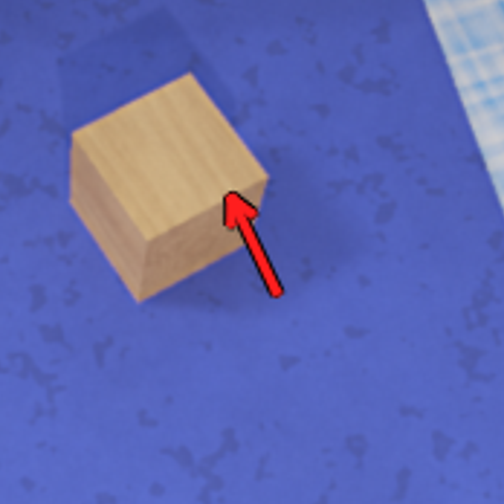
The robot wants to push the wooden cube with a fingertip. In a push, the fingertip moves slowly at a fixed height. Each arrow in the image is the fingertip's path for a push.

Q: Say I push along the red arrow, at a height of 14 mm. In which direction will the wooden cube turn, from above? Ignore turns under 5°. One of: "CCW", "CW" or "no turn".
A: CCW
